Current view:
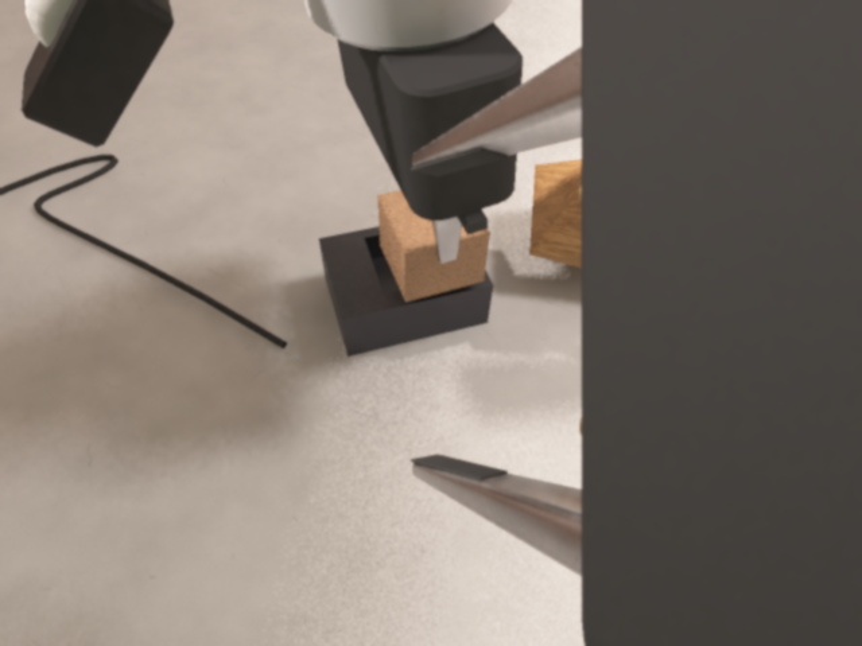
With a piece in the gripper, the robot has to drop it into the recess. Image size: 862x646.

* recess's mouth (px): [411, 256]
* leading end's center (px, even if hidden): [430, 263]
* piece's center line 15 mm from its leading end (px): [431, 243]
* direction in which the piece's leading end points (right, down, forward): [-0.02, 0.62, 0.79]
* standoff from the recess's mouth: 6.0 mm
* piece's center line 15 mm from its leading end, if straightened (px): [431, 243]
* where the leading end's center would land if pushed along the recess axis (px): [430, 271]
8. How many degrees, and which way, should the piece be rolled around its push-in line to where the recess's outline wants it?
3° clockwise.
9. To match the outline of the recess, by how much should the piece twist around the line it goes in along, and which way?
Clockwise, 3°.
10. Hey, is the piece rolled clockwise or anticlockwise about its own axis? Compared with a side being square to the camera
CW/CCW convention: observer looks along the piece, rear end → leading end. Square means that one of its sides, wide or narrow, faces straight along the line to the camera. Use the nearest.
anticlockwise
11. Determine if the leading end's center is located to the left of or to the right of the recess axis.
right
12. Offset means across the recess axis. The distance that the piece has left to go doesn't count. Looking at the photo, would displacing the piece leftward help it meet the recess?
Yes
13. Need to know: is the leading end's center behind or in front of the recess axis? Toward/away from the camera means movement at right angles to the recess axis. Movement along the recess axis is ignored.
in front
